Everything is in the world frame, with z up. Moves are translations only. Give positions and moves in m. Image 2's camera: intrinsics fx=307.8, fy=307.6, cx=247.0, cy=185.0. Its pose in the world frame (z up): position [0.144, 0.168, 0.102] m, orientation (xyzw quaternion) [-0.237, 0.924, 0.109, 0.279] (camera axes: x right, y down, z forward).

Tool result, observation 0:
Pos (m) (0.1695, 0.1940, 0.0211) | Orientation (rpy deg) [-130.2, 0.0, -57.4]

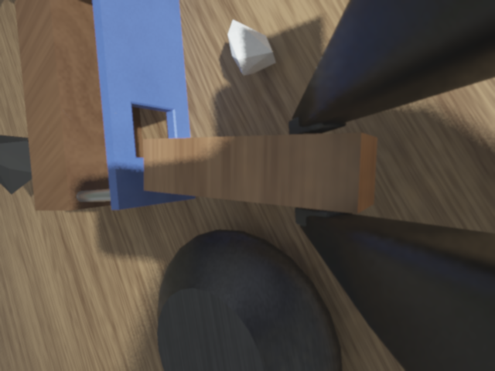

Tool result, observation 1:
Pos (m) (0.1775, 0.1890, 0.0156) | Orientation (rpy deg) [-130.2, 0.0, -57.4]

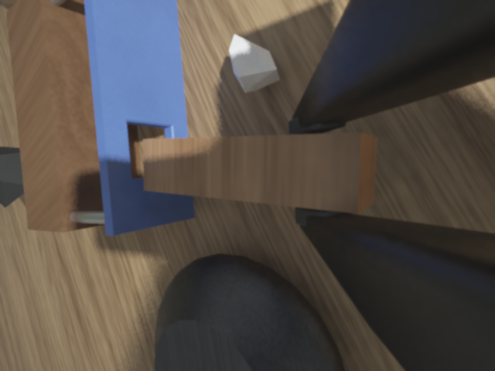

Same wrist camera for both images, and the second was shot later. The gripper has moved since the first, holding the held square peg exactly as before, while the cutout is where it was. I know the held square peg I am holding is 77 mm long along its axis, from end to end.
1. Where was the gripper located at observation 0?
(0.1695, 0.1940, 0.0211)
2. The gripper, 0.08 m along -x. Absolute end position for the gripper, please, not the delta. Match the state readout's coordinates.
(0.0975, 0.1890, 0.0156)
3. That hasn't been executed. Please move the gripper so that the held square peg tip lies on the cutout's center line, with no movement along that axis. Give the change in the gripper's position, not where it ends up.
(0.0033, -0.0052, -0.0004)
